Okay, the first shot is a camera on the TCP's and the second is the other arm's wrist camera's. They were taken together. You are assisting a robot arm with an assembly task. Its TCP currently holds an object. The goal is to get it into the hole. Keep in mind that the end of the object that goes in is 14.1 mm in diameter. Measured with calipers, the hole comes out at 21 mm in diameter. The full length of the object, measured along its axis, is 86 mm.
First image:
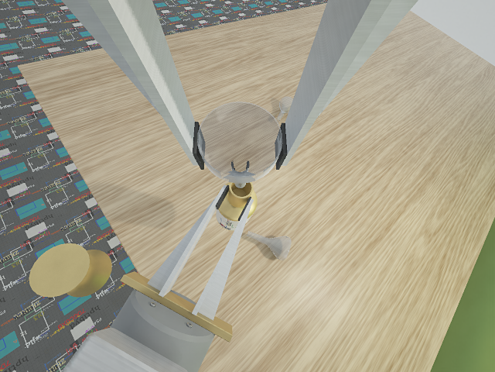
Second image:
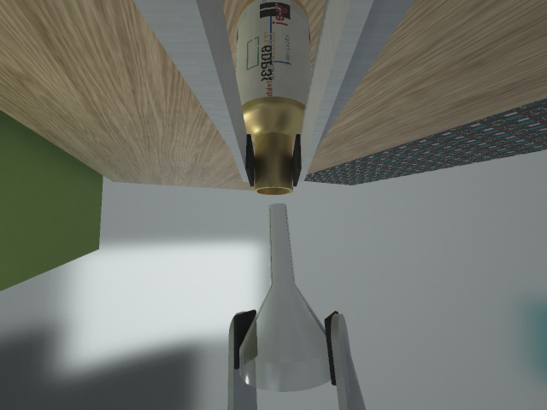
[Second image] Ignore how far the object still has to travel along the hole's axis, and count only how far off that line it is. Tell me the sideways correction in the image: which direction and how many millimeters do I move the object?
Left, 2.5 mm
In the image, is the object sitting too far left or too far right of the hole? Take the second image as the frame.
Right
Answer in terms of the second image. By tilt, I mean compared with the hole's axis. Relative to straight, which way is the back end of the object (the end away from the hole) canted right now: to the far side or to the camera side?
Camera side
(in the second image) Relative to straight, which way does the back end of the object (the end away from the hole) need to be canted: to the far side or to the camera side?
Far side
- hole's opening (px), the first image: [241, 187]
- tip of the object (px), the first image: [240, 182]
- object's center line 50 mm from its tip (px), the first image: [240, 162]
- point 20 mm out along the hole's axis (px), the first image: [244, 179]
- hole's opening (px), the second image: [273, 191]
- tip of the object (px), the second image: [277, 205]
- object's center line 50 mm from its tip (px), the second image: [283, 291]
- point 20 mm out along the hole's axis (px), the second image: [273, 223]
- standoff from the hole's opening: 9.2 mm
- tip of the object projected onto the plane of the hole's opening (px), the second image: [277, 191]
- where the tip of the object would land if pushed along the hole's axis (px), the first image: [239, 186]
